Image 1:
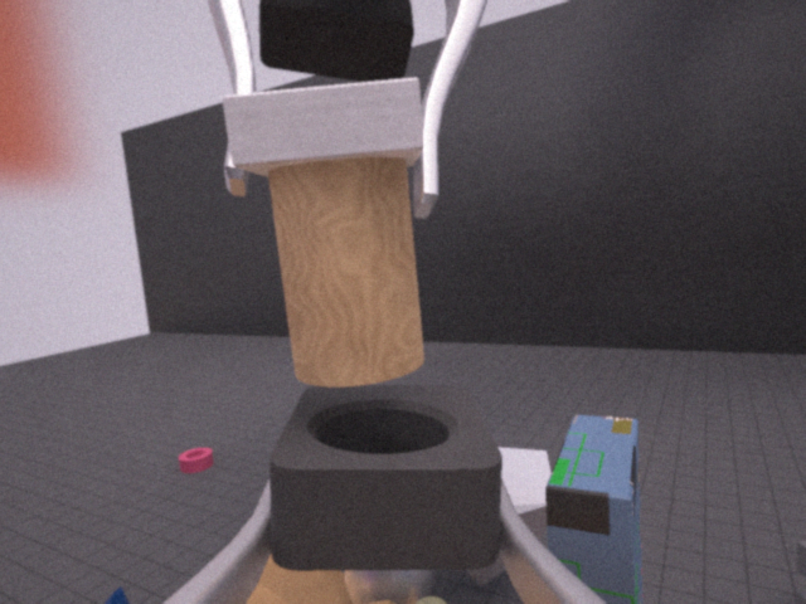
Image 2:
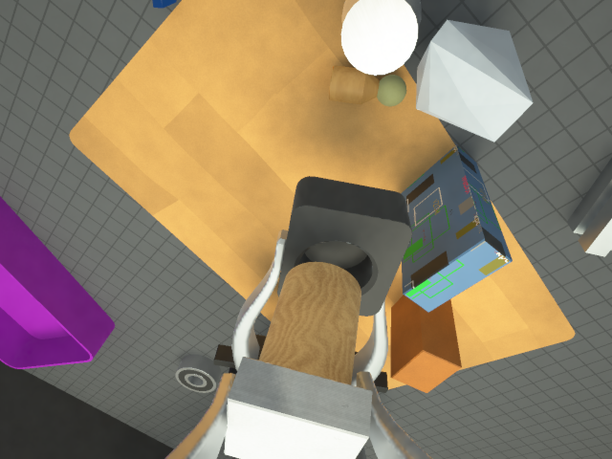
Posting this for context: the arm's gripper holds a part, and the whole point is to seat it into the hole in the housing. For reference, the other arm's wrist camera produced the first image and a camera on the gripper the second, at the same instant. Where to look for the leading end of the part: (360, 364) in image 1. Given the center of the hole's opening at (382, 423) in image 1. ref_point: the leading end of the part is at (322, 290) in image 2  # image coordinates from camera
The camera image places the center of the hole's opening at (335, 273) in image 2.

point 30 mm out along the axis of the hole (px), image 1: (383, 297)
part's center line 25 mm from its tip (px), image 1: (348, 261)
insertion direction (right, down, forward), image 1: [-0.01, 0.99, 0.13]
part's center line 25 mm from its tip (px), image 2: (310, 344)
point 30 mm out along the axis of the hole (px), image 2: (333, 330)
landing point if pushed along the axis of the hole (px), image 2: (323, 266)
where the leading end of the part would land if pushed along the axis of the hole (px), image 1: (360, 419)

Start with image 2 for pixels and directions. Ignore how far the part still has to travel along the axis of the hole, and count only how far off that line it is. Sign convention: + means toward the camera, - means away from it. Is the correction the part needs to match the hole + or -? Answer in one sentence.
The correction is -.

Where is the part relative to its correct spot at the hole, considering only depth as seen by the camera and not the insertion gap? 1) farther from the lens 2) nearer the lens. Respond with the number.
2

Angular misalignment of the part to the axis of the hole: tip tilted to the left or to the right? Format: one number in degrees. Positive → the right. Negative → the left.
6

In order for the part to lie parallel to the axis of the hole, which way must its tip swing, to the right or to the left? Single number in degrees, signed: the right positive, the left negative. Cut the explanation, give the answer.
-6

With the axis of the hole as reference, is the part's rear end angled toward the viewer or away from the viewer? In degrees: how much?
1° away

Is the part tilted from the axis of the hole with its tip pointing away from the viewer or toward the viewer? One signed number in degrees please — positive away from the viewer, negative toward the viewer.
-1

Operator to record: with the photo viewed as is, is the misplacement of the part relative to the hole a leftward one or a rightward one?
Leftward

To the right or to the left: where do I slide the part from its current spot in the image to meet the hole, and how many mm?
To the right, 5.0 mm

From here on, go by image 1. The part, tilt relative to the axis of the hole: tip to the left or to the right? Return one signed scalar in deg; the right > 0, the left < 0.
6

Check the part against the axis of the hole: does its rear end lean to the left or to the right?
left
